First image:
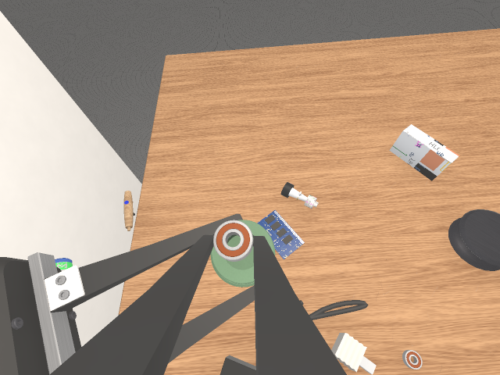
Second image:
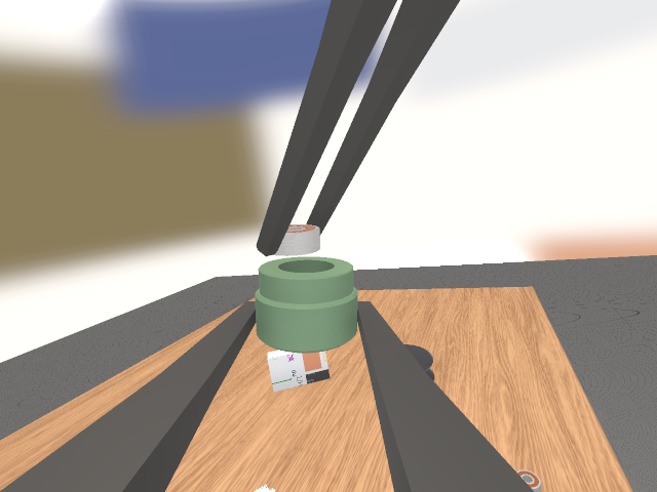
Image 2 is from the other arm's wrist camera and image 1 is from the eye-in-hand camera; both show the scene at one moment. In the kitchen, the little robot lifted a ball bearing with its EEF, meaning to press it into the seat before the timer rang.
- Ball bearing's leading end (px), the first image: [234, 241]
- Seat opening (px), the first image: [242, 250]
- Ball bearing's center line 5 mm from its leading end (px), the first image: [233, 240]
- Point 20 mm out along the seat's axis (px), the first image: [241, 244]
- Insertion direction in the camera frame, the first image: [-0.01, 0.37, 0.93]
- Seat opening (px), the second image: [306, 265]
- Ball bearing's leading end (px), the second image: [292, 249]
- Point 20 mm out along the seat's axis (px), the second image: [305, 208]
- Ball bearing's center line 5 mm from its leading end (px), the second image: [291, 234]
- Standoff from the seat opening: 6.3 mm
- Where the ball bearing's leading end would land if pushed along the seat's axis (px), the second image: [292, 267]
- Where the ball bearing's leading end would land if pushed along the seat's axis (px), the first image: [235, 244]
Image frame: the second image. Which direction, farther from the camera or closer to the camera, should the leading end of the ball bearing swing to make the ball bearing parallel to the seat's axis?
Closer
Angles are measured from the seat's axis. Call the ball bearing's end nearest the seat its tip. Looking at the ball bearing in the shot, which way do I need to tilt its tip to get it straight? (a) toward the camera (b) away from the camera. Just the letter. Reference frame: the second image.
a
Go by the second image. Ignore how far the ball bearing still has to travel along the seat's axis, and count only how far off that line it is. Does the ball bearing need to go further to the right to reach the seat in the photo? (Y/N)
Y
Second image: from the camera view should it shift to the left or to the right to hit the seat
to the right
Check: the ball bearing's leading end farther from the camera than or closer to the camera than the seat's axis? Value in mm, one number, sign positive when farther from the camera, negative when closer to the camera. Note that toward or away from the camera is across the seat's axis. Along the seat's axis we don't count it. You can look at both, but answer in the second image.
-1.6
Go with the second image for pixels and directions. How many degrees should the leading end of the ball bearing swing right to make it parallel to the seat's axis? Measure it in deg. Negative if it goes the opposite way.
-1
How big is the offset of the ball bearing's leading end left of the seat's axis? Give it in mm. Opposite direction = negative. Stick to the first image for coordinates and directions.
+4.0
